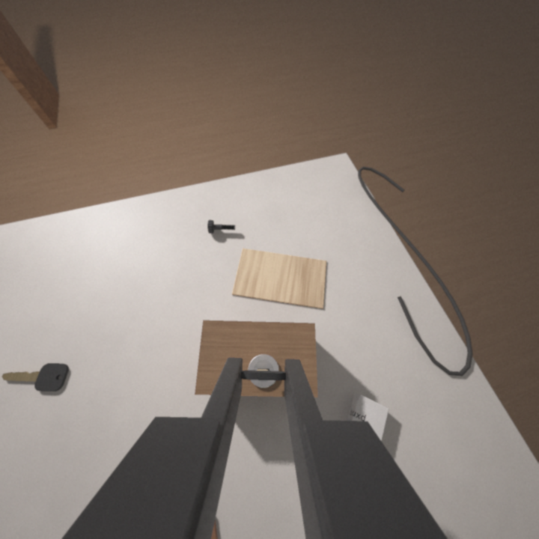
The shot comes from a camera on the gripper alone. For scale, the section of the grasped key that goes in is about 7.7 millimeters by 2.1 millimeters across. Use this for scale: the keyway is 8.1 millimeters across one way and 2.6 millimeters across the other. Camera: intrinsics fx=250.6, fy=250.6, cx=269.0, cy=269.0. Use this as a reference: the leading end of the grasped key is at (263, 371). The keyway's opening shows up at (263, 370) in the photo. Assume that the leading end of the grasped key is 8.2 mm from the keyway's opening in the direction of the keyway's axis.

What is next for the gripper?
It's lined up and straight, so guide it straight in.
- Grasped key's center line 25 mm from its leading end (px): (263, 373)
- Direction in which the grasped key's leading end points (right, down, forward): [-0.02, 0.33, 0.94]
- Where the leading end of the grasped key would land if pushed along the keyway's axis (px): (263, 370)
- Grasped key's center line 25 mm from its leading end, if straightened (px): (263, 373)
